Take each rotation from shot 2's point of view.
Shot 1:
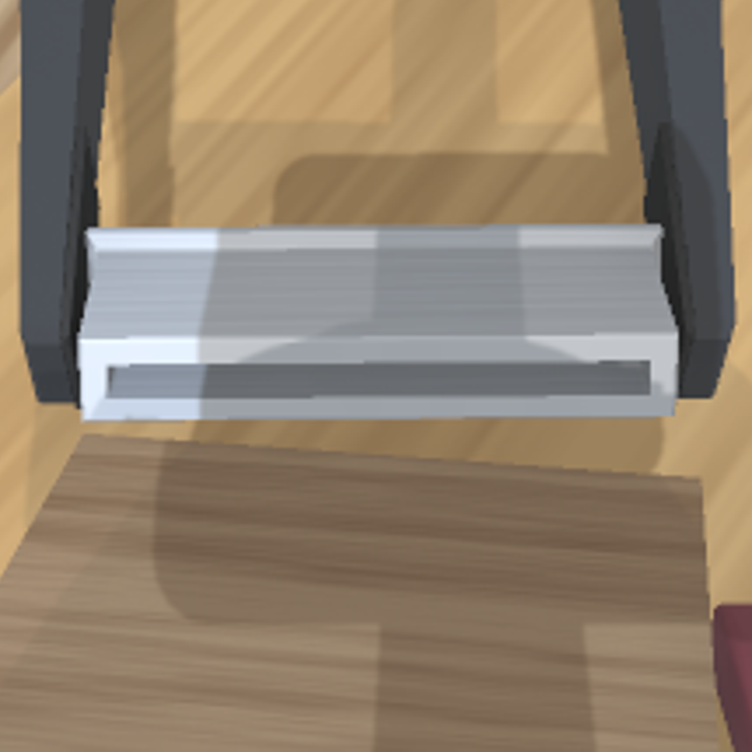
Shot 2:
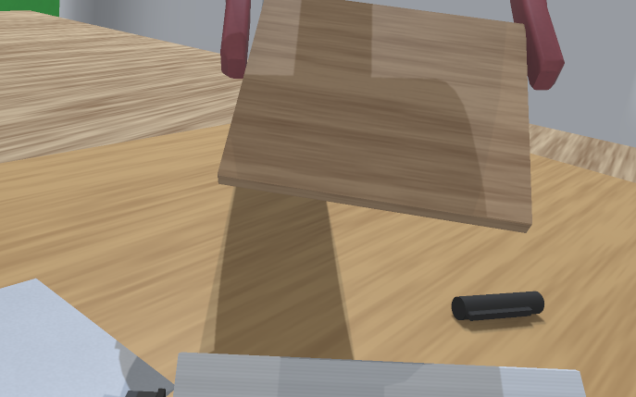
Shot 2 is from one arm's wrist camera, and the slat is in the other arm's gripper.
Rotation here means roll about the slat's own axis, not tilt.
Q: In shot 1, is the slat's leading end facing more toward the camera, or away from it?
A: Away
